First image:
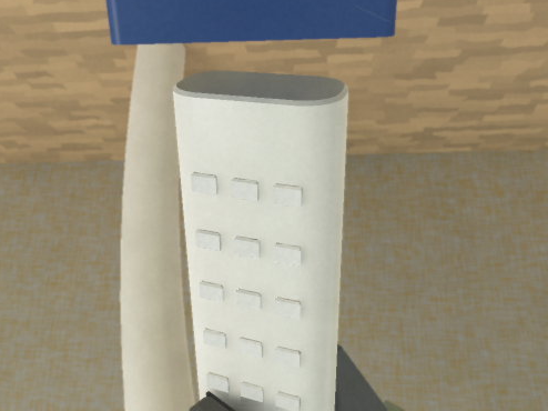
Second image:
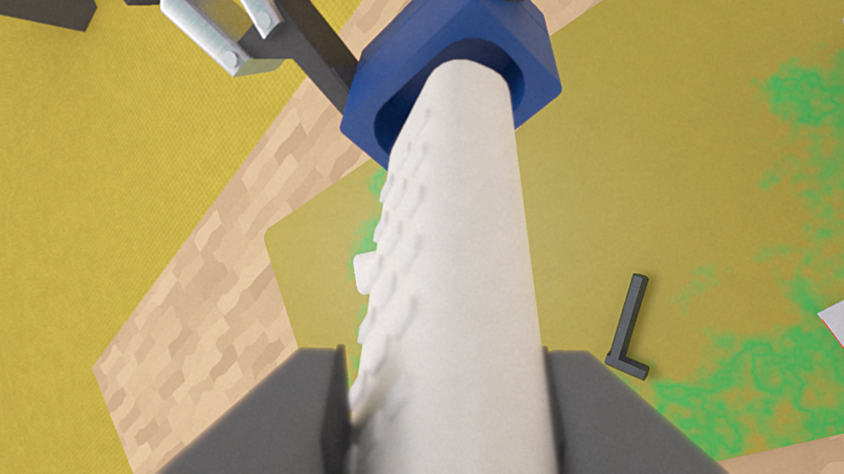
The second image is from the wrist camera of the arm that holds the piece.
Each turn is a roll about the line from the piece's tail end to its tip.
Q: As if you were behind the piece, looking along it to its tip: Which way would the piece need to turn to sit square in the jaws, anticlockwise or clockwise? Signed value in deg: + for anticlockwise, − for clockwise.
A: 26
